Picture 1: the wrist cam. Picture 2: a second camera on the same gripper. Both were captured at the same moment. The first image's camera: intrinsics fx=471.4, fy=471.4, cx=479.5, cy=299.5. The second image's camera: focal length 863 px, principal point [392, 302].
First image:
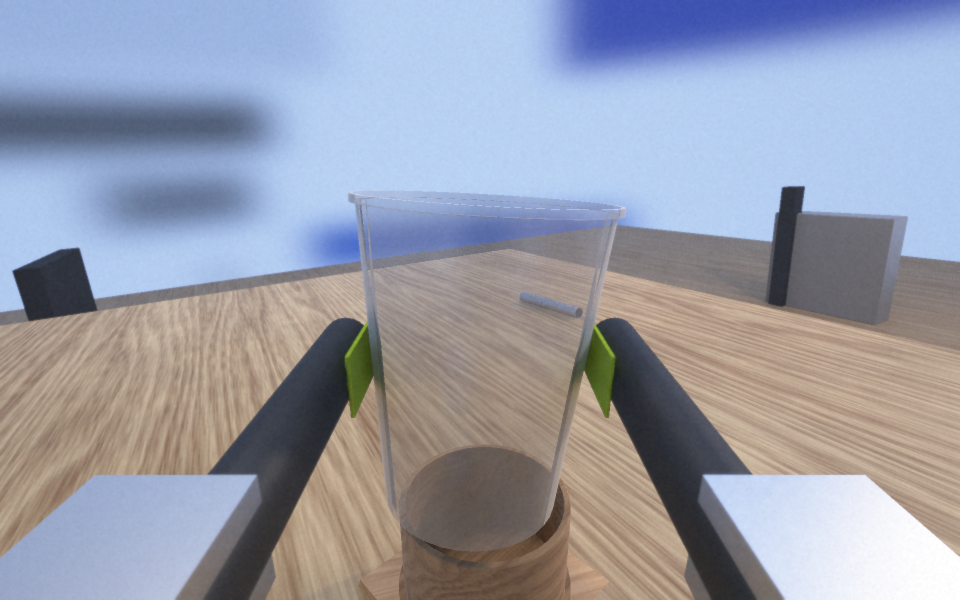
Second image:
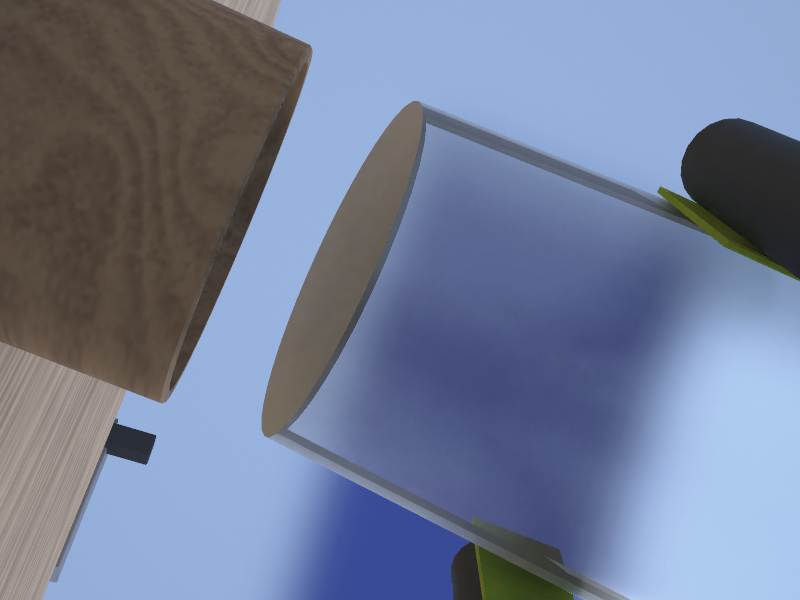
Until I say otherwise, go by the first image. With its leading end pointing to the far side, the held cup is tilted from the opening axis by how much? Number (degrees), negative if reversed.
-4
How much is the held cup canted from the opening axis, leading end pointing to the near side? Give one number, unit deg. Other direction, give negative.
4
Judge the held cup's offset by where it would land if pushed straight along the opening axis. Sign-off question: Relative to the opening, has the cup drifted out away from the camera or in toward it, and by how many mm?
In toward the camera, 14 mm
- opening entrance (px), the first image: [484, 495]
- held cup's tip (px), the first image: [470, 487]
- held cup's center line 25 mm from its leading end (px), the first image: [474, 412]
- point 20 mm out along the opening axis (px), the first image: [485, 445]
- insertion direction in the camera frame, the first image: [0.00, 0.95, 0.33]
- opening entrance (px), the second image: [240, 227]
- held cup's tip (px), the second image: [336, 266]
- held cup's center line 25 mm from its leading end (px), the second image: [492, 337]
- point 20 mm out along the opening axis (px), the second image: [361, 277]
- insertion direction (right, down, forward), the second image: [-0.91, -0.38, -0.14]
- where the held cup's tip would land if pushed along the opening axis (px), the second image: [235, 224]
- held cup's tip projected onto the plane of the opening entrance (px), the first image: [470, 526]
